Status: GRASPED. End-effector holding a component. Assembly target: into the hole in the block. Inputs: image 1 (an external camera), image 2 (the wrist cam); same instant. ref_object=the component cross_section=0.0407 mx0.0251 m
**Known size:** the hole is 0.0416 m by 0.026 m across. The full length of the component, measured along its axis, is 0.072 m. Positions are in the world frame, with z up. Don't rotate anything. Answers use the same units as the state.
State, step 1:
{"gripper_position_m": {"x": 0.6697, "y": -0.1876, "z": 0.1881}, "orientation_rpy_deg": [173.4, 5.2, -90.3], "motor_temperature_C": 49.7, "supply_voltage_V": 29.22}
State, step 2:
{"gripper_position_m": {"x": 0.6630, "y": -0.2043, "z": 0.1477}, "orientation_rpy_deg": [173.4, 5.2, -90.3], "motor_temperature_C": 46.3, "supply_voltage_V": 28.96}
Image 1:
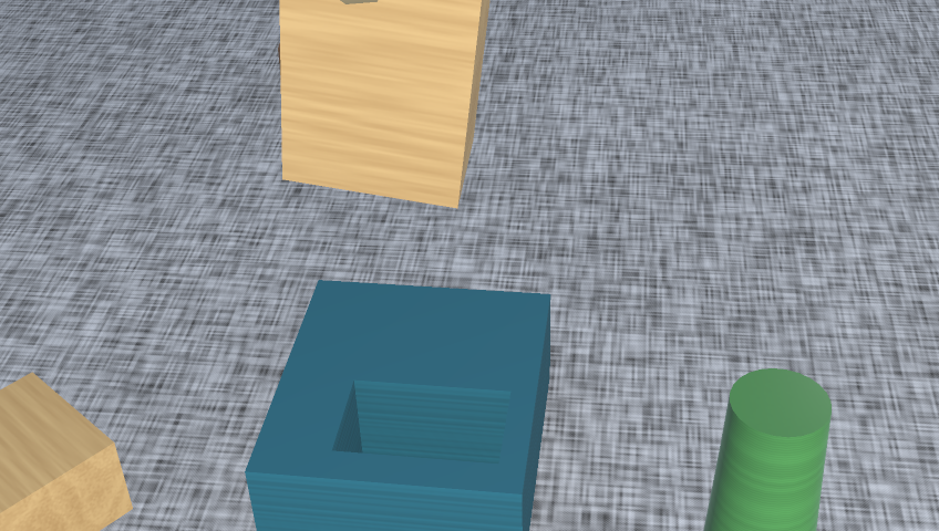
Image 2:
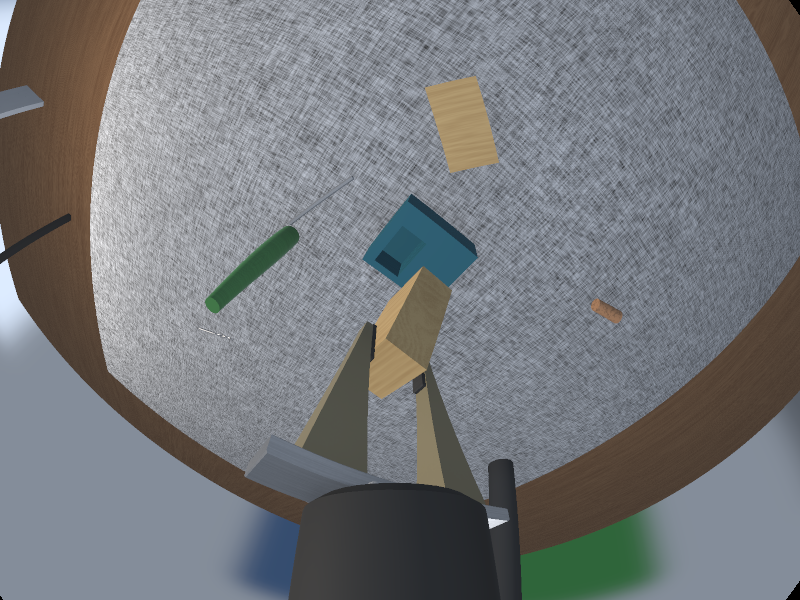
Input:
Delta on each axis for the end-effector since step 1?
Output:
{"x": -0.0067, "y": -0.0167, "z": -0.0404}
